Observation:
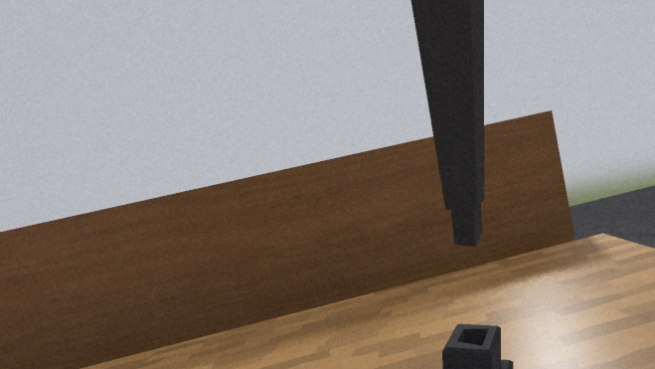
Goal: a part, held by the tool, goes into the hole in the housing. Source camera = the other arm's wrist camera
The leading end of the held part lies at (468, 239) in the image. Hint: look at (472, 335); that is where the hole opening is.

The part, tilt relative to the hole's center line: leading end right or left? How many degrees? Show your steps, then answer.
Leading end at (468, 239)
20 mm back along its center line: (454, 61)
If it were straight, that would be at (463, 63)
The difference has a component of 8.8 px left
At about 9.32 px/mm, that's 8.8 / 9.32 = 0.9 mm
Its back end leans asin(0.9 / 20) = 3° that way, so its leading end points right
Final answer: 3 degrees right
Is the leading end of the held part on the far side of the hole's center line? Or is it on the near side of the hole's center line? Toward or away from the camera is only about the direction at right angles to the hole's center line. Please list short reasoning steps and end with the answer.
Leading end at (468, 239), hole at (472, 335)
Gap along the axis ≈ 12.2 mm
Pushed straight in, it lands at (471, 332)
Its miss has a component of 3.9 px to the far side
Scale that way ≈ 3.33 px/mm
Offset = 3.9 / 3.33 = 1.2 mm
Final answer: Far side
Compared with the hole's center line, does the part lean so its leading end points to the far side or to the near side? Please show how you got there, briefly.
If it were straight, the part would be seen about 77° from end-on
It's seen about 68° from end-on
Its back end leans 77 - 68 = 9° to the near side, so its leading end points to the far side
Final answer: Far side
